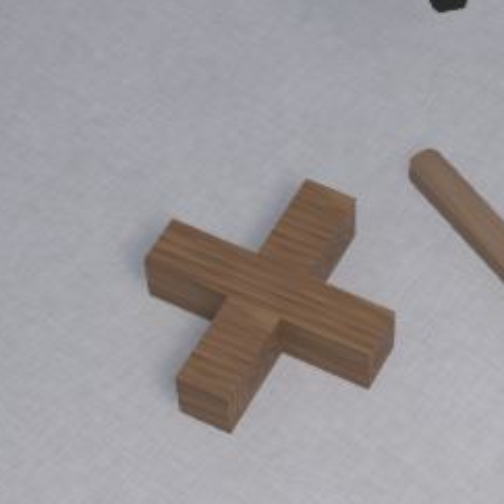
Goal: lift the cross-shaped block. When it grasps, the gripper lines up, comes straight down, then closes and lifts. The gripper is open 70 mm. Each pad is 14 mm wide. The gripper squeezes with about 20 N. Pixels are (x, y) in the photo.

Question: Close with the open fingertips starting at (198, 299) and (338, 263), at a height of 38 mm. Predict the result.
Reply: The fingers miss it, and close on air.
